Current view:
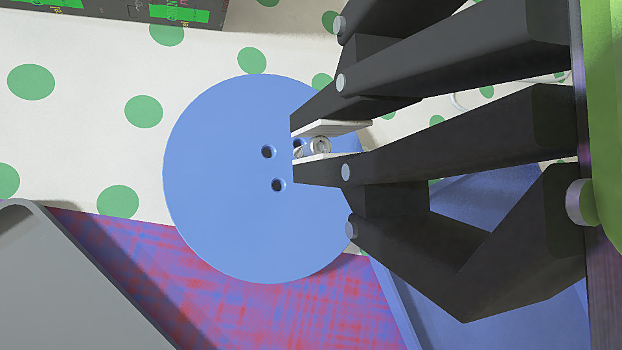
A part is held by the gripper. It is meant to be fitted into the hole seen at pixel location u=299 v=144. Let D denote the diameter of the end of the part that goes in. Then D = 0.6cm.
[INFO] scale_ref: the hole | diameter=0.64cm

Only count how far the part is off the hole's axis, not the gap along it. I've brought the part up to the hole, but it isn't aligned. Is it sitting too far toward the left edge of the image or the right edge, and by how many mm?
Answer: The left edge, 5.8 mm

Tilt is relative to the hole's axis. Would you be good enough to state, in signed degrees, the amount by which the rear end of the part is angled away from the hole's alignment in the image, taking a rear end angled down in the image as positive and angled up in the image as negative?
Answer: +7°

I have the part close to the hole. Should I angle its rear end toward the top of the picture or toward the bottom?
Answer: Top

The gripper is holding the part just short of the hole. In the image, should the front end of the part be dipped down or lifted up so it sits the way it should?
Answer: down

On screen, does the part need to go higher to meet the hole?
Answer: Yes

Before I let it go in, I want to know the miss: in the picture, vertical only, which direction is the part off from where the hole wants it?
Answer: Down

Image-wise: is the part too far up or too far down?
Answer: Too far down
